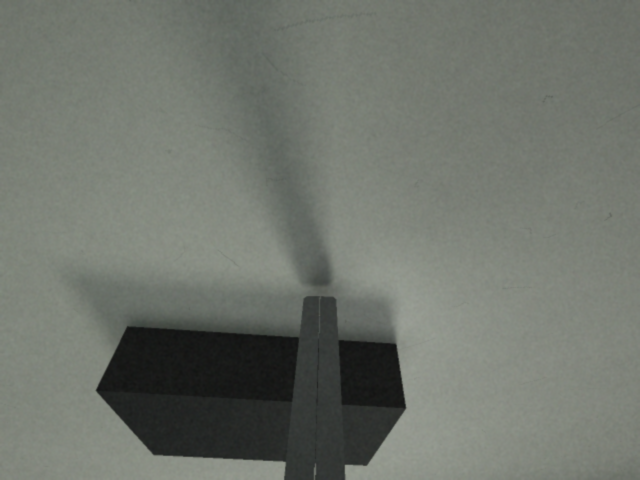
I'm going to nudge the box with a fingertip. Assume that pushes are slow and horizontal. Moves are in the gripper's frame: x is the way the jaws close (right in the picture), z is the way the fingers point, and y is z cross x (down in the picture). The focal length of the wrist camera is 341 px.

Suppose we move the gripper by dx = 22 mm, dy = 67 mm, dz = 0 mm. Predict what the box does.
It slides, and turns clockwise by about 25° (seen from above).

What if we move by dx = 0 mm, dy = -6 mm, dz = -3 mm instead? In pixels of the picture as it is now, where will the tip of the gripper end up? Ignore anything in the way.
(319, 299)

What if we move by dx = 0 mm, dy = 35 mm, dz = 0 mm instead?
(318, 348)

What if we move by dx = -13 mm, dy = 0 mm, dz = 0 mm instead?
(285, 300)

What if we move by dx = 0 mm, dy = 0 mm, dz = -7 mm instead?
(319, 317)
